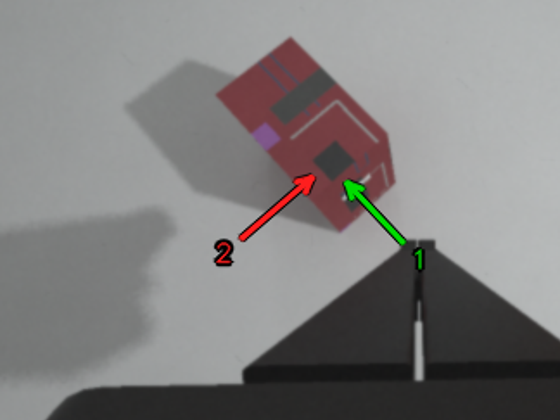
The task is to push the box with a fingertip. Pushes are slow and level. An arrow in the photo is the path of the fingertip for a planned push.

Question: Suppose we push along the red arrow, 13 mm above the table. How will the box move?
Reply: It slides along with almost no turn.
